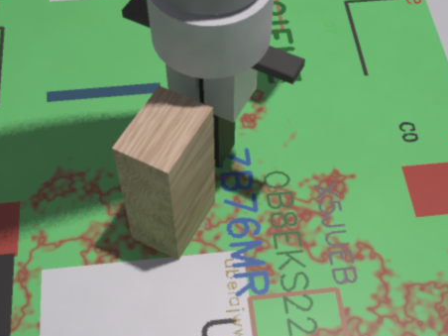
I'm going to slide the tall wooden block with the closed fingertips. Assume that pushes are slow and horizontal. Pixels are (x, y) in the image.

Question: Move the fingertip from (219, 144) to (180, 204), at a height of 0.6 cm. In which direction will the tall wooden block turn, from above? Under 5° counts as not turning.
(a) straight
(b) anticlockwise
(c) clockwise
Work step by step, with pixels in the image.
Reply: In the image, it goes mostly down.
The center of mass is at (169, 177). Projected to the push's height, it's at (173, 214).
The push's line passes through the center of mass.
Pushing down, through the center of mass, slides it with almost no turn.
Answer: a
